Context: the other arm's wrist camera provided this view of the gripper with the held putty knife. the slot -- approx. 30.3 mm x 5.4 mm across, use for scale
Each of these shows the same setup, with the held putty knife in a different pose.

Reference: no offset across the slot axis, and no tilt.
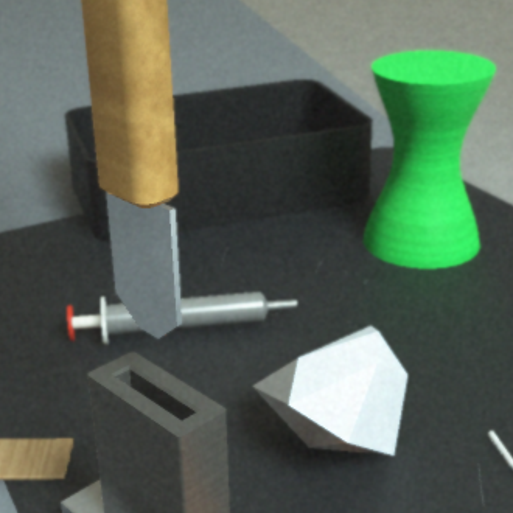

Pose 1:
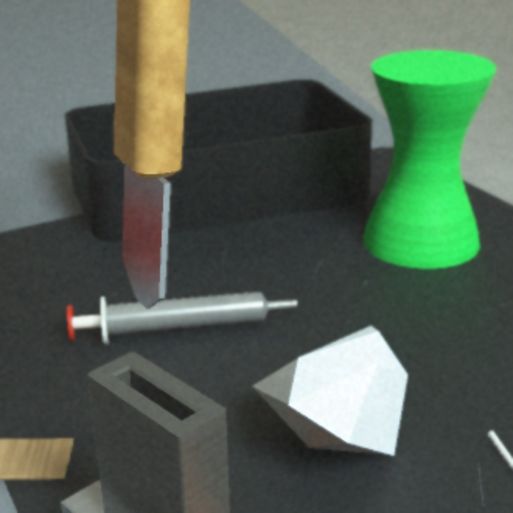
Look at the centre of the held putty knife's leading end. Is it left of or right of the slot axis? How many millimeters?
left, 1.5 mm
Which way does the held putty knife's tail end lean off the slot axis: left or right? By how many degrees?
right, 6 deg
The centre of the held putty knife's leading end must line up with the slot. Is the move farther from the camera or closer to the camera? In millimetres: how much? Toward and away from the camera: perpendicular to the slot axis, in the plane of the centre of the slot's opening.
closer, 12.8 mm
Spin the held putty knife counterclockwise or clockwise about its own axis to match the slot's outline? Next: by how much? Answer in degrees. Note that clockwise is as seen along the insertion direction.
counterclockwise, 16 deg
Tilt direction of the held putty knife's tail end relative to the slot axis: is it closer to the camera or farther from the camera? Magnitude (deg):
farther, 1 deg
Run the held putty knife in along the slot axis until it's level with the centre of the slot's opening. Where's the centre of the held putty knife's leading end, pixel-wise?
(147, 367)

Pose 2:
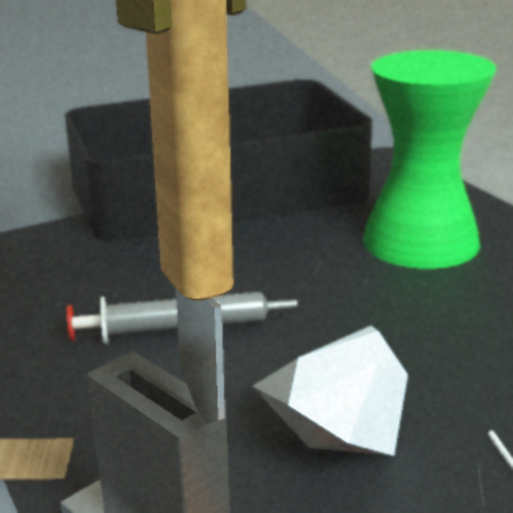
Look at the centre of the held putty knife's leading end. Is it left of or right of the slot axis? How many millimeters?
right, 12.9 mm
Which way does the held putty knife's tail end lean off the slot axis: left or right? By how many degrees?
0 deg
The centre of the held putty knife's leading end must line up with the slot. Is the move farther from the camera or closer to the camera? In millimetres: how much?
farther, 15.9 mm
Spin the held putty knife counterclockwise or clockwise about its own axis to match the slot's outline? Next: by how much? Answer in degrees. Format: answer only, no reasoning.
counterclockwise, 19 deg
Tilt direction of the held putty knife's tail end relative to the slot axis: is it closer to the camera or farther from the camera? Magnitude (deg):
closer, 1 deg
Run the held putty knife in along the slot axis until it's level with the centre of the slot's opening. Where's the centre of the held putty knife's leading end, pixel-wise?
(202, 421)

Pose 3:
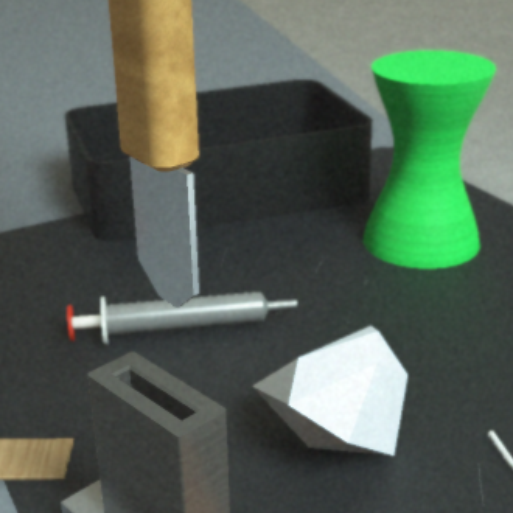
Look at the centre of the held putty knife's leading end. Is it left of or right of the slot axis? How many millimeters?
right, 5.9 mm
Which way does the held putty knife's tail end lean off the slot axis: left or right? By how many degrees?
0 deg
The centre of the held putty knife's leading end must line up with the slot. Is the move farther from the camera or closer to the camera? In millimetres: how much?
farther, 0.6 mm
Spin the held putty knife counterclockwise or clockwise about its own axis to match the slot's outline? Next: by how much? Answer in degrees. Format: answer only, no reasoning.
counterclockwise, 6 deg
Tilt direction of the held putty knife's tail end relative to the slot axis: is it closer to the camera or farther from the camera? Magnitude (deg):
0 deg
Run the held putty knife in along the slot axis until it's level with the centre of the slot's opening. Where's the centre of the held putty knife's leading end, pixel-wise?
(175, 390)

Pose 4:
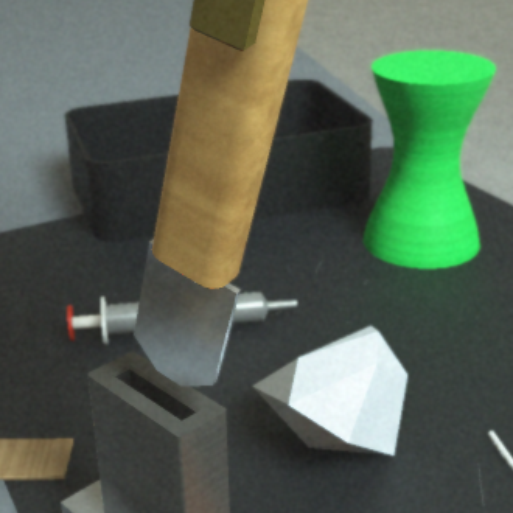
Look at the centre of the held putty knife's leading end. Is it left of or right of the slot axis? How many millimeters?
right, 4.7 mm
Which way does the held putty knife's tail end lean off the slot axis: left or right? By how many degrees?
right, 11 deg
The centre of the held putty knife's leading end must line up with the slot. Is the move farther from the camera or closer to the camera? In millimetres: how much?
farther, 7.0 mm
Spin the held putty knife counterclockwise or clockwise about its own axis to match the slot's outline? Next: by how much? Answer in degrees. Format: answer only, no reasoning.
clockwise, 14 deg
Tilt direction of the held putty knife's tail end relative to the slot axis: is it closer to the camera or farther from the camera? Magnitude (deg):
closer, 14 deg
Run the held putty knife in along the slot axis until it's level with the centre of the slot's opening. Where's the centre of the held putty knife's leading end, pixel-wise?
(172, 404)

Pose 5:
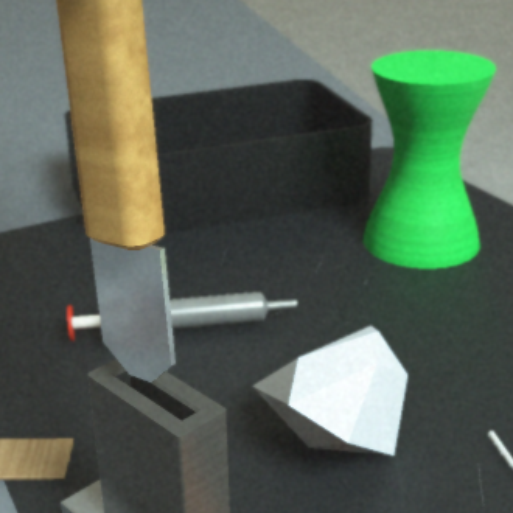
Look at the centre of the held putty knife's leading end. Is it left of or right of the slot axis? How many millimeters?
left, 3.4 mm
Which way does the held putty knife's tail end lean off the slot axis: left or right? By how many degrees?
left, 1 deg
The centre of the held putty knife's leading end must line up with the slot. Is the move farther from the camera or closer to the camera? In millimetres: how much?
farther, 1.8 mm
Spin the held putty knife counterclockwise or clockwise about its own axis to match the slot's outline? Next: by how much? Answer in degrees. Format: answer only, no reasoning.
clockwise, 7 deg
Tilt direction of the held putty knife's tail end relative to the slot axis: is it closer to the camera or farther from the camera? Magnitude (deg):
farther, 6 deg
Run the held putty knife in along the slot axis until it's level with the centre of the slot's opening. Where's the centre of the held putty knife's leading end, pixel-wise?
(142, 396)

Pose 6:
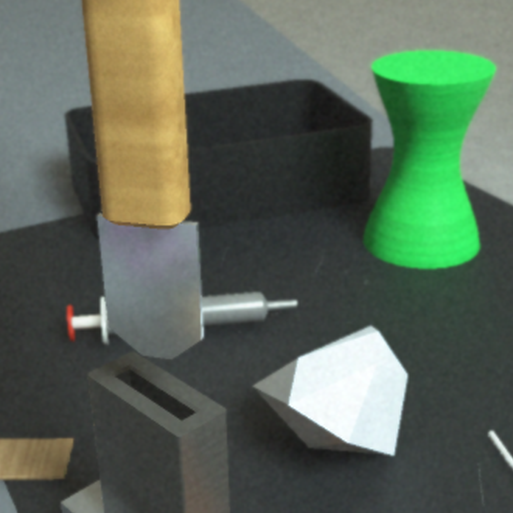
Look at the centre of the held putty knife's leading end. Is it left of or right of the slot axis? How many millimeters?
right, 1.6 mm
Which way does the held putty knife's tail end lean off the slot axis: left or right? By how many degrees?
0 deg
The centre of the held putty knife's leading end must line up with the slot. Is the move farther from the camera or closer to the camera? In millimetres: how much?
farther, 5.9 mm
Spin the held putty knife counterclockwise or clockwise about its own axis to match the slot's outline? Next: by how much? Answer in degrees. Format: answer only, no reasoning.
clockwise, 31 deg
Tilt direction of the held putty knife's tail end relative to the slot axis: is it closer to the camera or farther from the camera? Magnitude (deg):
0 deg
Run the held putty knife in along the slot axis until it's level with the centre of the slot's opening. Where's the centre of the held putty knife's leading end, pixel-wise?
(160, 402)

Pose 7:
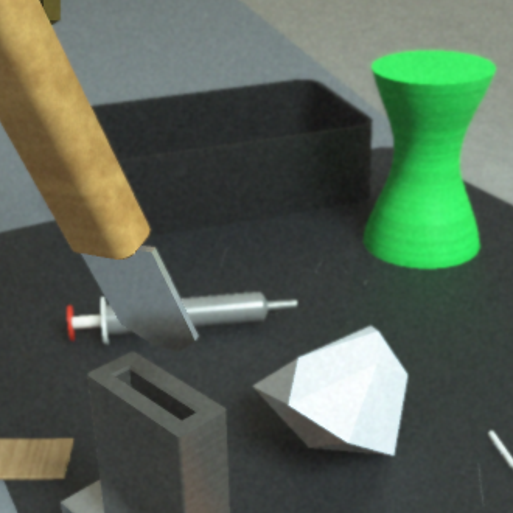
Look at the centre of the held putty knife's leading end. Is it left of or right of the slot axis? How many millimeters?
right, 4.8 mm
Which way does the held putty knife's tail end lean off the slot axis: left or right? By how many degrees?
left, 17 deg
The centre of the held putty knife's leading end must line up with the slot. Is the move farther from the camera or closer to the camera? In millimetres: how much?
closer, 3.6 mm
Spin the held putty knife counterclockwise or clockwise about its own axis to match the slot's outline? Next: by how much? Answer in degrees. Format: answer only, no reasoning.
clockwise, 14 deg
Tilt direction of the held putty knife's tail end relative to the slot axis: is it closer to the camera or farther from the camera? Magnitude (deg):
closer, 13 deg
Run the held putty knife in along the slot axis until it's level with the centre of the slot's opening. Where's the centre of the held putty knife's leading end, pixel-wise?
(170, 382)
